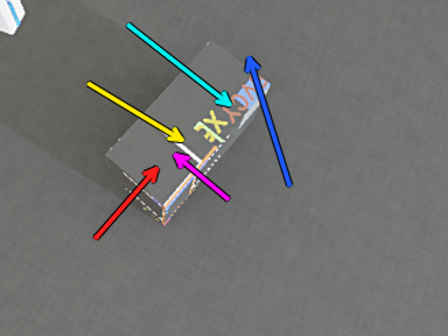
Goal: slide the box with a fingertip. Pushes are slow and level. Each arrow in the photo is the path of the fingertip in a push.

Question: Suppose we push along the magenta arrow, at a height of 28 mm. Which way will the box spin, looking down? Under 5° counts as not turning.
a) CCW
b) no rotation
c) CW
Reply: c
